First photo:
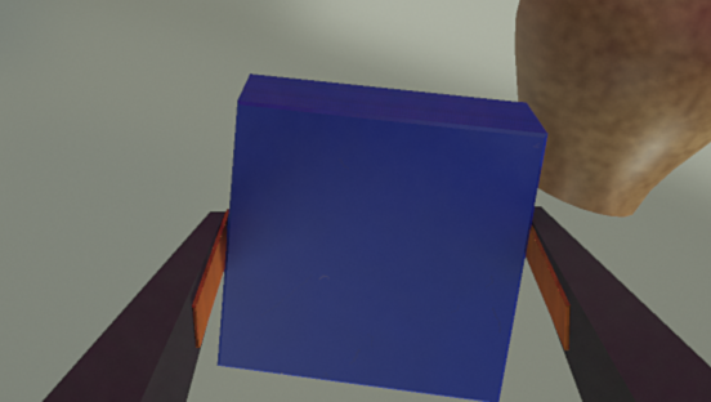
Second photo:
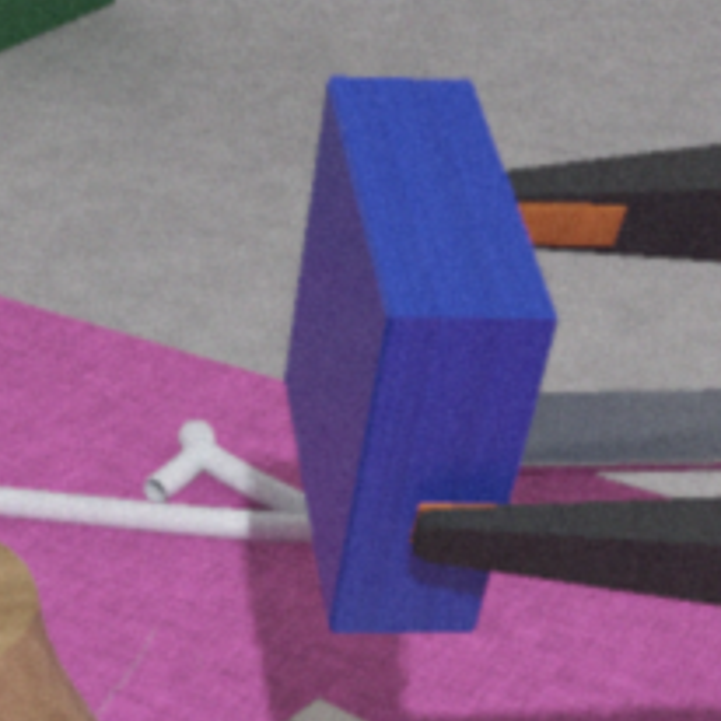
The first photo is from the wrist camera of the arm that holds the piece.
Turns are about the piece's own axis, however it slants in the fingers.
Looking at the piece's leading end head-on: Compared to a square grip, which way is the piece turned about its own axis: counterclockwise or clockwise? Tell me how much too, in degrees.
counterclockwise, 8 degrees
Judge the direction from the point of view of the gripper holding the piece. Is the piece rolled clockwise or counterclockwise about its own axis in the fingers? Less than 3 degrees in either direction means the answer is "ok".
clockwise
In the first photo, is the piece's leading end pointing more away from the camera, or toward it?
away
